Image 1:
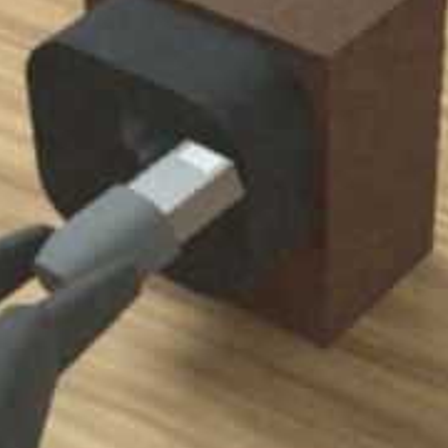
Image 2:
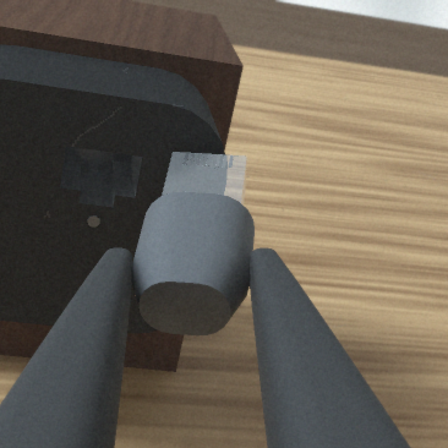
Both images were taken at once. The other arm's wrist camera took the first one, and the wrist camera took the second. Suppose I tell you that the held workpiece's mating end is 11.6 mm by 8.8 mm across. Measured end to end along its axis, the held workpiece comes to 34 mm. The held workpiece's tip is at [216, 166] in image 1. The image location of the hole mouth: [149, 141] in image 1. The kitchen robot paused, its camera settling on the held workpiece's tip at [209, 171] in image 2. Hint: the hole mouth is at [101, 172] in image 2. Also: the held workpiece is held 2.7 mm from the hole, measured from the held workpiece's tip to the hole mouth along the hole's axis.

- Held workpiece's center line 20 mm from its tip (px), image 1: [124, 236]
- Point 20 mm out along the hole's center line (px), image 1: [70, 200]
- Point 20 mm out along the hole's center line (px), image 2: [104, 227]
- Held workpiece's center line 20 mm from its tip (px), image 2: [196, 245]
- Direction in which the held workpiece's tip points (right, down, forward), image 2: [0.11, -0.63, 0.77]
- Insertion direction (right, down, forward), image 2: [-0.11, -0.50, 0.86]
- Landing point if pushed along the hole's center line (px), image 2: [207, 164]
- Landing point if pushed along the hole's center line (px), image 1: [227, 158]
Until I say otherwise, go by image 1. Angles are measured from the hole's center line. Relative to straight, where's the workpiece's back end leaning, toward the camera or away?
It's leaning away from the camera.
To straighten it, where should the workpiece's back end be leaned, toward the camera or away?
It should be leaned toward the camera.
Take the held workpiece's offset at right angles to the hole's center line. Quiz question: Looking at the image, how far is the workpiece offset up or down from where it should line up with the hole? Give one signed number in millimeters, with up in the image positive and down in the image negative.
-9.9 mm
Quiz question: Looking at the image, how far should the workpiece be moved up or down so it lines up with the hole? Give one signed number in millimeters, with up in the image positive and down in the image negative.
+9.9 mm
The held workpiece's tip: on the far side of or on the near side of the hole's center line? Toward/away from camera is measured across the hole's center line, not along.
Near side
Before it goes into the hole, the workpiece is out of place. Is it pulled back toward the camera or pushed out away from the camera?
Pulled back
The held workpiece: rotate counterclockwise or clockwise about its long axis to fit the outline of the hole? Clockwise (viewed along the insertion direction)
Clockwise
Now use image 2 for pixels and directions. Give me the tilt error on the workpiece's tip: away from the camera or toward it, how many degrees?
Toward the camera, 7.1°
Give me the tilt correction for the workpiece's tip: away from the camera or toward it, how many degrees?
Away from the camera, 7.1°
